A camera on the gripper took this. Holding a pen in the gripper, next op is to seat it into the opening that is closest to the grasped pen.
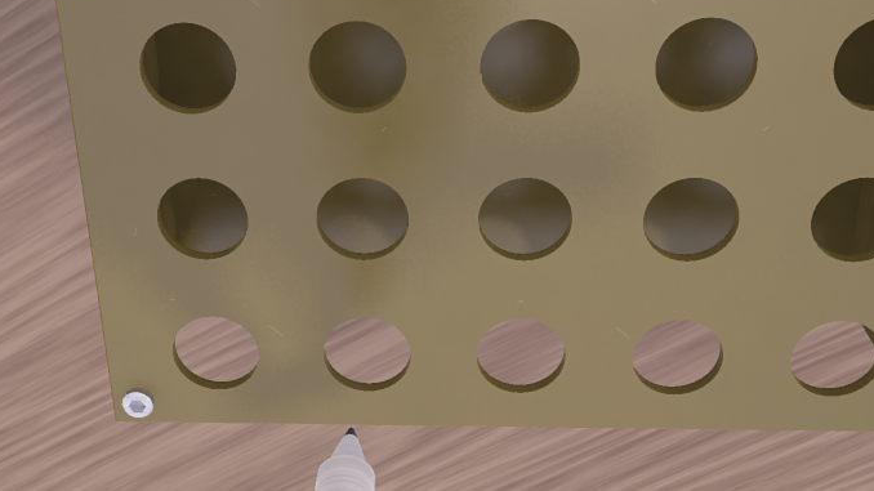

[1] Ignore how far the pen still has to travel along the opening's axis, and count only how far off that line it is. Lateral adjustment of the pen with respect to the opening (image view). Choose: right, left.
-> Right

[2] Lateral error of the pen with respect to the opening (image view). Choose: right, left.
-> Left

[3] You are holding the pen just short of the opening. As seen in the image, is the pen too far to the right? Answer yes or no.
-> No

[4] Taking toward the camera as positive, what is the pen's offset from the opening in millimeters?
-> -1.6 mm

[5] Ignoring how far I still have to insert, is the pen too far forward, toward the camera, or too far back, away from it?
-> It's too far back.

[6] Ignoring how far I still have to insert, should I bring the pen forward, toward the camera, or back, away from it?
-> I should bring it forward.
